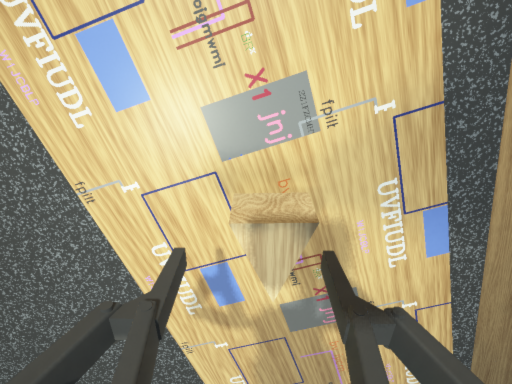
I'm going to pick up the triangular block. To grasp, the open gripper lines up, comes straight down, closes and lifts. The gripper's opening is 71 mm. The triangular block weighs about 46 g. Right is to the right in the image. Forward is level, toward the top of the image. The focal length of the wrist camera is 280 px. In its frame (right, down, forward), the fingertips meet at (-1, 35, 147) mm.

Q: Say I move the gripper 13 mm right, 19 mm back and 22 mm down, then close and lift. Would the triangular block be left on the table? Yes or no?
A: Yes

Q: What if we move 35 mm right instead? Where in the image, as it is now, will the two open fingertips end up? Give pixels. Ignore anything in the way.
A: (252, 257) and (388, 259)

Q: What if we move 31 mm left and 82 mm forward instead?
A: (85, 92) and (263, 96)

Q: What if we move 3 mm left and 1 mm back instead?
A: (180, 257) and (315, 260)

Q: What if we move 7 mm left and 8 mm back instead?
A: (174, 268) and (306, 271)

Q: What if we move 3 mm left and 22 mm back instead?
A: (184, 288) and (311, 291)

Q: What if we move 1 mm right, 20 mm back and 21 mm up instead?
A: (181, 317) and (327, 320)

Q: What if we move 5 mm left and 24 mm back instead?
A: (182, 290) and (308, 293)
